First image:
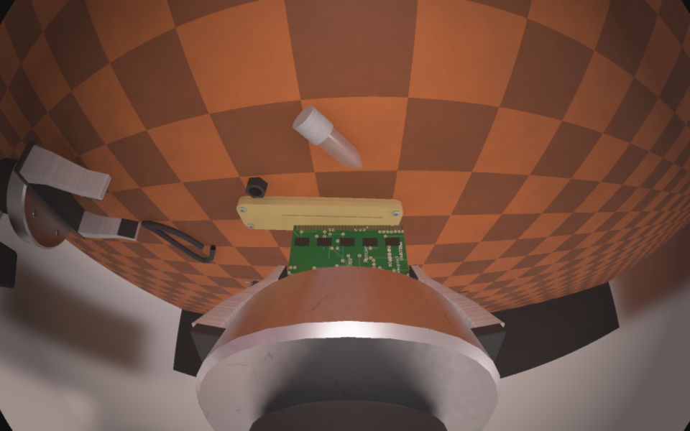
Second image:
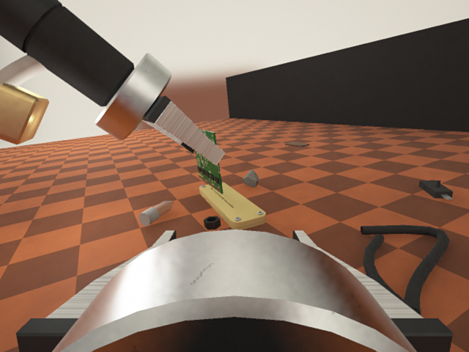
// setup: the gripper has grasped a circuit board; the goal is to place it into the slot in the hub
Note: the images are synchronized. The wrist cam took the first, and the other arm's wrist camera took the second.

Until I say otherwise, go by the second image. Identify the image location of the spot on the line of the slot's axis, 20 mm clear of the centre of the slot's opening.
(219, 178)

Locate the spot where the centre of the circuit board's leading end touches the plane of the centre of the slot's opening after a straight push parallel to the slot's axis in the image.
(211, 194)

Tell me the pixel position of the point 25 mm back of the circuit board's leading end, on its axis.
(206, 162)

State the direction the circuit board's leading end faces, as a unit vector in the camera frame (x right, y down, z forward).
[0.11, 0.95, 0.29]

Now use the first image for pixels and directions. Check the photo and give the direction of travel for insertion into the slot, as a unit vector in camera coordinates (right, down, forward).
[0.00, -0.83, 0.55]

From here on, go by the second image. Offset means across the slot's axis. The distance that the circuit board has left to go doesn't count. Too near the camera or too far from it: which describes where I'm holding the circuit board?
Too far from it.

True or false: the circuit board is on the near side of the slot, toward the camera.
False

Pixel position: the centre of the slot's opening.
(221, 196)

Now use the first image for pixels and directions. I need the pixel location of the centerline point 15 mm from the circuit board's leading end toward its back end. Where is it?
(348, 246)

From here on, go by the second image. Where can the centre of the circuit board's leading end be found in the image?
(209, 184)

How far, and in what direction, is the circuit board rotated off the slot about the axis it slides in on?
3 degrees counterclockwise

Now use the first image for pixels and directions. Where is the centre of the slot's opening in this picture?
(331, 216)

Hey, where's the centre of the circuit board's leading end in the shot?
(348, 225)

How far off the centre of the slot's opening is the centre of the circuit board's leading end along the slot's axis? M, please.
0.0115 m

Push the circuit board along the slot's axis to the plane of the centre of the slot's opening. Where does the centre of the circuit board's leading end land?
(348, 211)

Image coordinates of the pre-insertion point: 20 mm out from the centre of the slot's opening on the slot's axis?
(330, 242)
